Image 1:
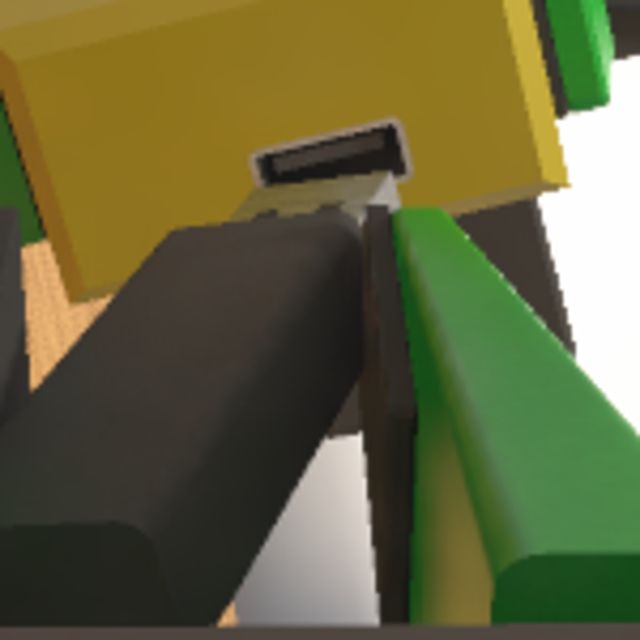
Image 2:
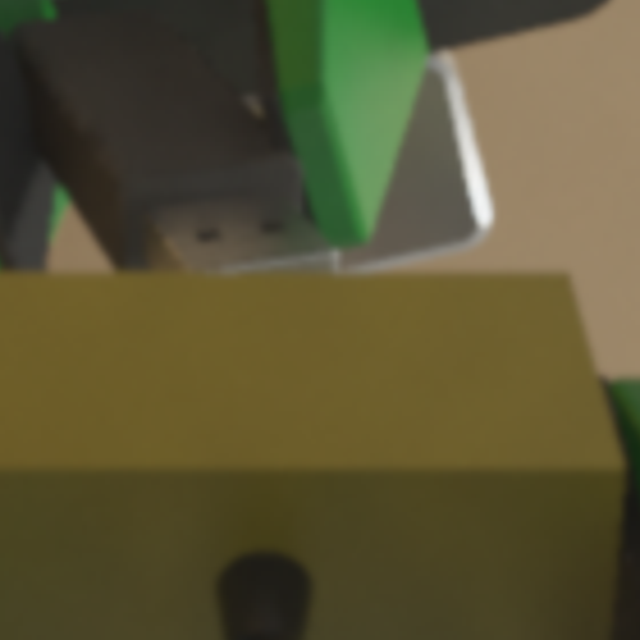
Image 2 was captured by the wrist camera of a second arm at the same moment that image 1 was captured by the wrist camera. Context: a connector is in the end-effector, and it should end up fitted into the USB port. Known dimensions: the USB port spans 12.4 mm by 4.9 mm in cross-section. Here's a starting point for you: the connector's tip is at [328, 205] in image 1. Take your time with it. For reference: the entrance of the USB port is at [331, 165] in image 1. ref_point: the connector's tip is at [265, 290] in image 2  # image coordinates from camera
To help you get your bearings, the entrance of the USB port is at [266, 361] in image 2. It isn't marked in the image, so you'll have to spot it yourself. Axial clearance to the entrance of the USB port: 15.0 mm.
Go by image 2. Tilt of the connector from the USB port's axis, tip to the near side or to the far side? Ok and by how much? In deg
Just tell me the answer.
near side, 1 degree
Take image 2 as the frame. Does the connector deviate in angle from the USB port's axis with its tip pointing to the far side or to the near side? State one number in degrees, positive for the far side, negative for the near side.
-1
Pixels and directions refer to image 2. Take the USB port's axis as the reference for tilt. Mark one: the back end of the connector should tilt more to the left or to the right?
right
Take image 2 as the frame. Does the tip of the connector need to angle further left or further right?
Further left
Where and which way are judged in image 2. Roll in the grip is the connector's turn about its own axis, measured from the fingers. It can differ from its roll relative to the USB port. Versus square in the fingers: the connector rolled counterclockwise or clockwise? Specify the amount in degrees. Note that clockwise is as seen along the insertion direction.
counterclockwise, 17 degrees
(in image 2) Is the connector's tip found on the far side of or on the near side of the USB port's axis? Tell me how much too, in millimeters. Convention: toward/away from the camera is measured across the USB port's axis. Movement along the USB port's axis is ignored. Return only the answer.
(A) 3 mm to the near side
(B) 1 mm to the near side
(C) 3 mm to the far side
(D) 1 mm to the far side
C
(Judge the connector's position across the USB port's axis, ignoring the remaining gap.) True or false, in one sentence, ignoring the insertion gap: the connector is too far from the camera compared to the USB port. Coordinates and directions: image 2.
True, it is too far from the camera.
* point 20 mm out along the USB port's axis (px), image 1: [341, 265]
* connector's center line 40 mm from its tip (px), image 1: [116, 505]
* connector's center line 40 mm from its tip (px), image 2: [114, 97]
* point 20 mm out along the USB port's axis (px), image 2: [267, 225]
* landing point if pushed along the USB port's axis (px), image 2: [264, 397]
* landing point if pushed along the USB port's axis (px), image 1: [322, 135]
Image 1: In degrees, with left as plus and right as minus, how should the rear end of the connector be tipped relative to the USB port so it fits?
-21°
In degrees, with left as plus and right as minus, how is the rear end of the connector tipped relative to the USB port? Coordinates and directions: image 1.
+21°
